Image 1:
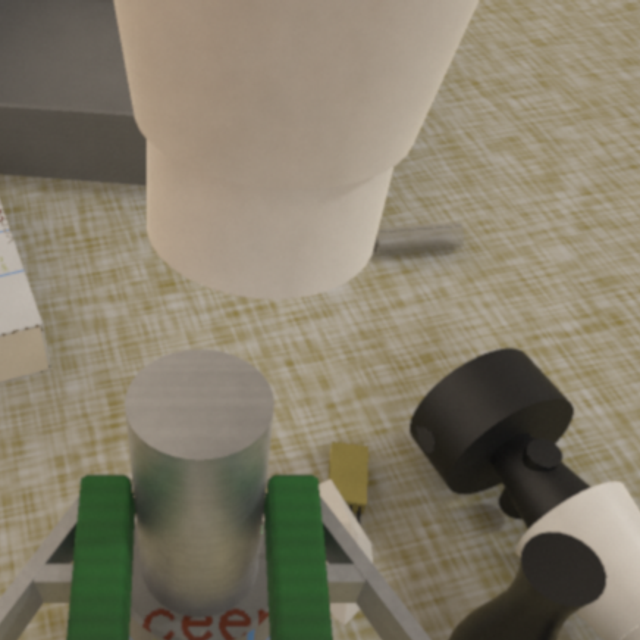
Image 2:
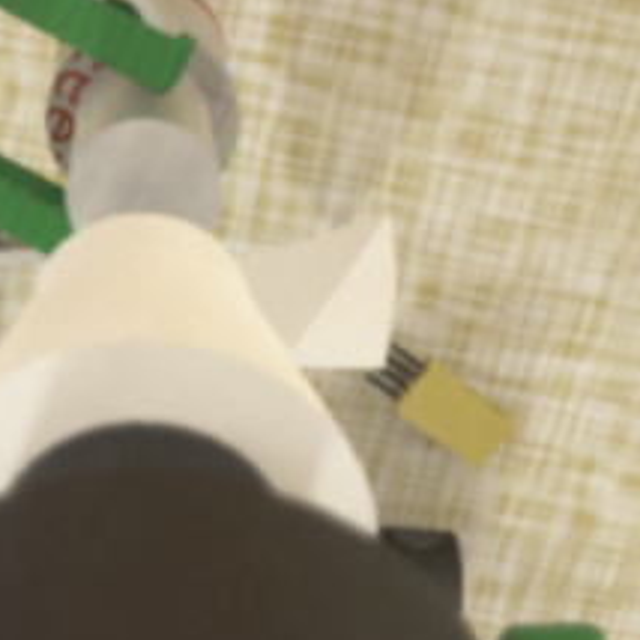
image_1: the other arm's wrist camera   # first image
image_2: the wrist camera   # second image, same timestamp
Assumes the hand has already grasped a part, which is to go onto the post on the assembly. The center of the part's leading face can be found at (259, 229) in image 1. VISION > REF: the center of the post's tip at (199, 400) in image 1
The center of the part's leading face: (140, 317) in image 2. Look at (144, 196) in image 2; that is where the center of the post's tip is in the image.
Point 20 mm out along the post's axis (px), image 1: (199, 245)
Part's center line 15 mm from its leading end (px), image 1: (280, 62)
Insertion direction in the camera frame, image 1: [0.00, 0.68, 0.73]
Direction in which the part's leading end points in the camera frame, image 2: [0.01, -0.48, 0.88]
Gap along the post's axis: 2.01 cm
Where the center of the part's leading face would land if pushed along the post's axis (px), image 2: (140, 251)
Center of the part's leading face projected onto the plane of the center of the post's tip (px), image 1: (249, 385)

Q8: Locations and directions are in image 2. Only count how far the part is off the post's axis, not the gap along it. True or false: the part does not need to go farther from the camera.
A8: True

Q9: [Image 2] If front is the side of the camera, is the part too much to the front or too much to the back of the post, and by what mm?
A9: Too much to the back, 5.8 mm.

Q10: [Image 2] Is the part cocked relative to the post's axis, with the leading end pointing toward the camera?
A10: Yes

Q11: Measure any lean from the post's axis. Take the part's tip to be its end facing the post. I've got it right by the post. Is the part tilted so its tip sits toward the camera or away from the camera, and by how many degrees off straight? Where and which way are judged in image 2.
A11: Tip toward the camera, 3°

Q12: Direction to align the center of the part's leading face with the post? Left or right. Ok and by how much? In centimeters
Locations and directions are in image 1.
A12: Left, 0.53 cm
